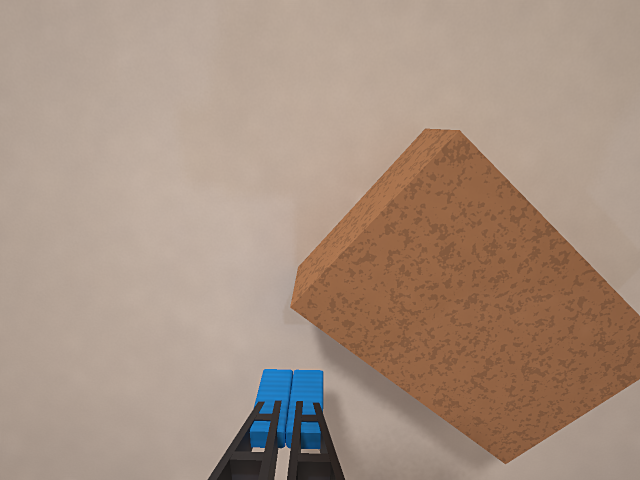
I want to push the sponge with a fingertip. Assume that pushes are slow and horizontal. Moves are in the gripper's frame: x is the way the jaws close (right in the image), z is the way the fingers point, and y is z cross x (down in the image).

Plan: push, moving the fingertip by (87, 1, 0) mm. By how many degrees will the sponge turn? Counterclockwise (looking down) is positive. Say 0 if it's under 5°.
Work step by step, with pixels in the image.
The push goes from (293, 376) to (540, 385).
In the image, it goes mostly right.
The center of mass is at (467, 306). Projected to the push's height, it's at (473, 314).
The push's line passes below the center of mass.
Pushing right, below the center of mass, turns it counterclockwise.
Answer: 28

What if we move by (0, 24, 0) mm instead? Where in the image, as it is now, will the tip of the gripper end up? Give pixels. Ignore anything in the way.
(294, 427)

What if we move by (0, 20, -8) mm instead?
(292, 439)

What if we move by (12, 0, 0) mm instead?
(326, 377)

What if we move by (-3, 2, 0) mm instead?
(284, 381)
